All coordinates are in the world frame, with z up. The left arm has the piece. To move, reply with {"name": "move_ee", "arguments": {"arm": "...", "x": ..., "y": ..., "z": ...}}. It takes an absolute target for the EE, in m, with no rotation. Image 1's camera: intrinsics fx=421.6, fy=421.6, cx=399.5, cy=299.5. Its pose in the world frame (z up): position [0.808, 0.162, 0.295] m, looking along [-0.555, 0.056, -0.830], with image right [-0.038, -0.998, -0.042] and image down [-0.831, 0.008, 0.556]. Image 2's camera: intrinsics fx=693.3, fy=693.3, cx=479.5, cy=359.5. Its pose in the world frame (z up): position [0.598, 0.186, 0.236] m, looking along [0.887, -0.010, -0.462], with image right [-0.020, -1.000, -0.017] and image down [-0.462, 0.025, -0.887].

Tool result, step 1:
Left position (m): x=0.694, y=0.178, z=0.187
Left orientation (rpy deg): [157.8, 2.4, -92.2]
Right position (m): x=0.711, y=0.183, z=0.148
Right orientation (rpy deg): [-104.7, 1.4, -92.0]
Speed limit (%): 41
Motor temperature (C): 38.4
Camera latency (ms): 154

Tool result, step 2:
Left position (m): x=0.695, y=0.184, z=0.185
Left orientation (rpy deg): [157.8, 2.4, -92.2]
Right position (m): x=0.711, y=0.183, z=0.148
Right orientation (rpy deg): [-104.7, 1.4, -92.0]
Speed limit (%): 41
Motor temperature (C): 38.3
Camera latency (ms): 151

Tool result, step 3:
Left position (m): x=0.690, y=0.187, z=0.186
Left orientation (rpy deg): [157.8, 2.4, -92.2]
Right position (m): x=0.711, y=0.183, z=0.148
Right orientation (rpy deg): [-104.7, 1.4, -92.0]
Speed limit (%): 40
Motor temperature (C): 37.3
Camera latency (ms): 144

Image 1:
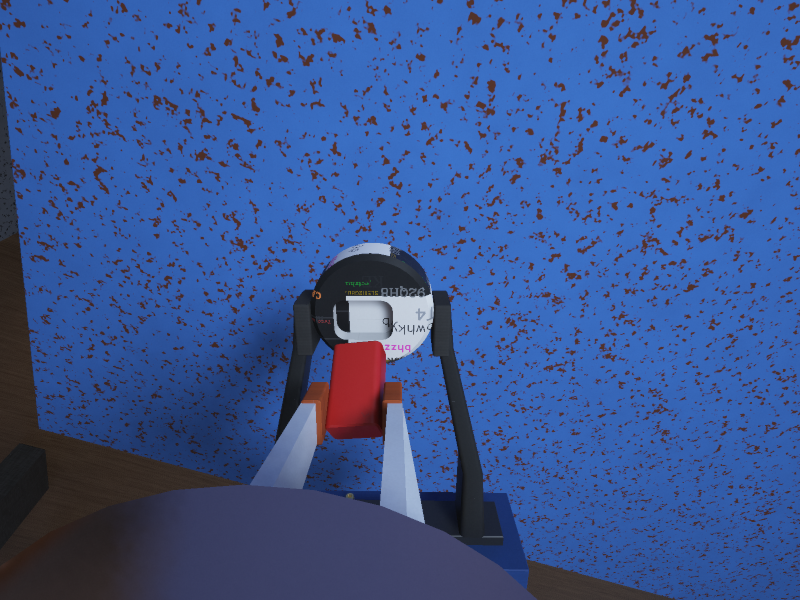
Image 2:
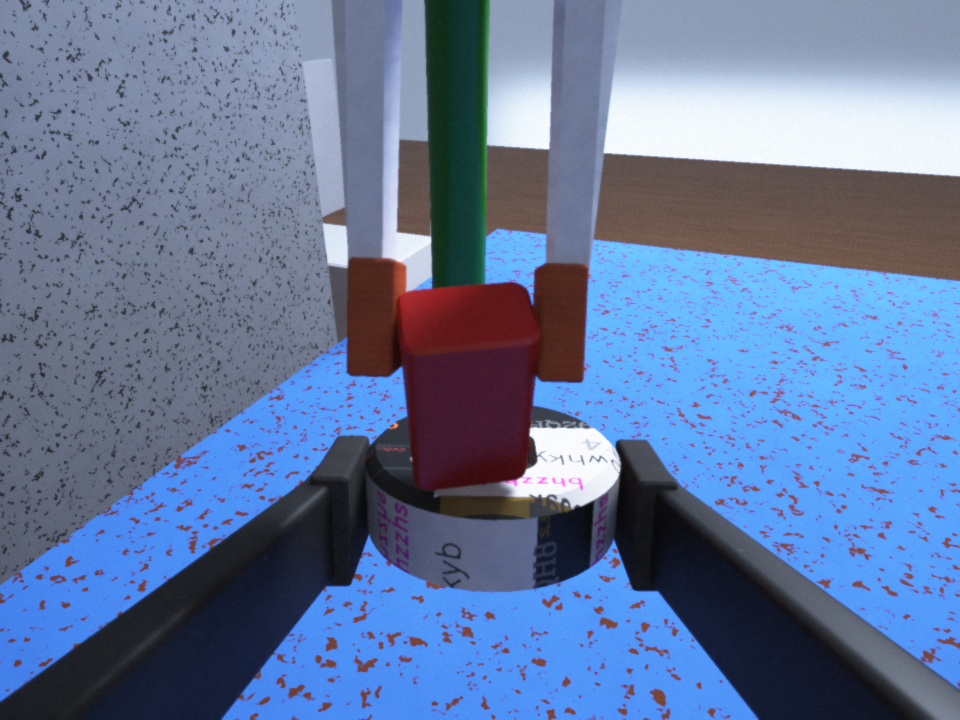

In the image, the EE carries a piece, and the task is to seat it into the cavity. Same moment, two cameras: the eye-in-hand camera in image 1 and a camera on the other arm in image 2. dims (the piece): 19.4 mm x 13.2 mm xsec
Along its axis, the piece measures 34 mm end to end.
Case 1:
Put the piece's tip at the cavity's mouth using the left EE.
{"name": "move_ee", "arguments": {"arm": "left", "x": 0.700, "y": 0.186, "z": 0.180}}
